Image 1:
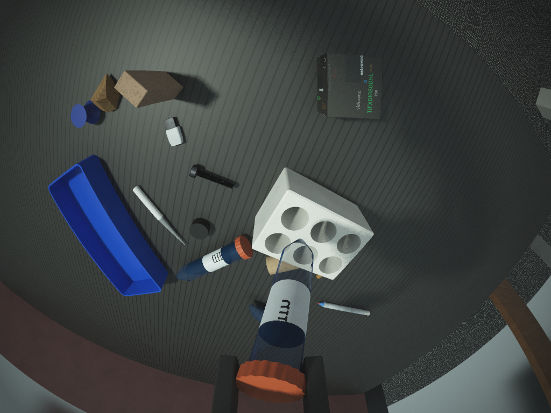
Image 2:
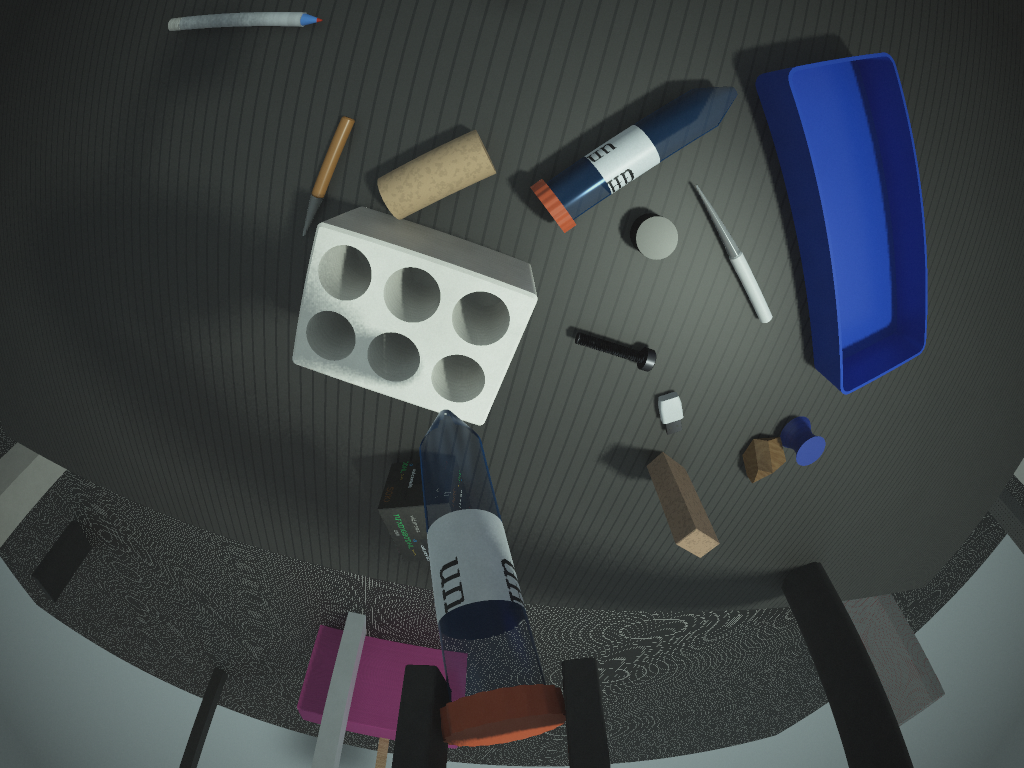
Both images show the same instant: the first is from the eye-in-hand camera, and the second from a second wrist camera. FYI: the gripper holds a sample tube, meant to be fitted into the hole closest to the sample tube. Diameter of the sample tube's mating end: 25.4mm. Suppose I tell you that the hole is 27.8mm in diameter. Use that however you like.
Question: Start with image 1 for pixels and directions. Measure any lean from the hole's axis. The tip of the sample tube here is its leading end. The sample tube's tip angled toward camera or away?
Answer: away
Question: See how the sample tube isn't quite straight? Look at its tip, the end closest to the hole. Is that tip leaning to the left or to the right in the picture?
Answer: Right
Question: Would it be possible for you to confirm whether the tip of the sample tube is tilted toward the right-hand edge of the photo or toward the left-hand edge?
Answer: It is tilted toward the right-hand edge.
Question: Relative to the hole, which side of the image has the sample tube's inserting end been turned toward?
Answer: Right
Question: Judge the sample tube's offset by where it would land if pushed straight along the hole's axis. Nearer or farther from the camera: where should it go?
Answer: nearer
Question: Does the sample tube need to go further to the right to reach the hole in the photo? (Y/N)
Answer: N
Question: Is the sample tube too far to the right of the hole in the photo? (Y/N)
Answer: Y
